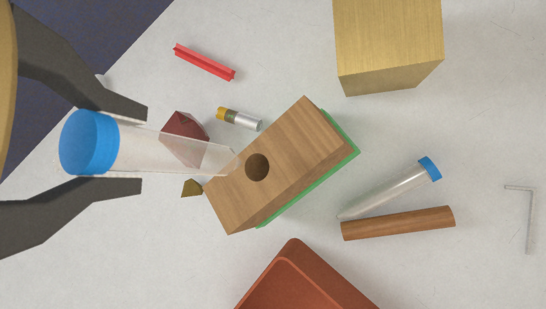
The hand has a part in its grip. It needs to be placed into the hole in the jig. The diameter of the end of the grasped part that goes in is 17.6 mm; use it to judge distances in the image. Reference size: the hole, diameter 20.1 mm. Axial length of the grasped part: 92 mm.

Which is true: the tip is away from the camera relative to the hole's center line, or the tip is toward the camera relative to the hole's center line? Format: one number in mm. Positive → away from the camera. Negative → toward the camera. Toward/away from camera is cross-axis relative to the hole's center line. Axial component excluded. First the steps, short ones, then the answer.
Tip at (238, 162), hole at (256, 167)
Gap along the axis ≈ 23.1 mm
Pushed straight in, it lands at (256, 165)
Its miss has a component of 0.4 px away from the camera
Scale that way ≈ 1.23 px/mm
Offset = 0.4 / 1.23 = 0.3 mm
Answer: 0.3
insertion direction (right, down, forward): [0.44, 0.11, 0.89]
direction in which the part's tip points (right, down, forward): [0.44, 0.11, 0.89]
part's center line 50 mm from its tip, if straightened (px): (178, 155)
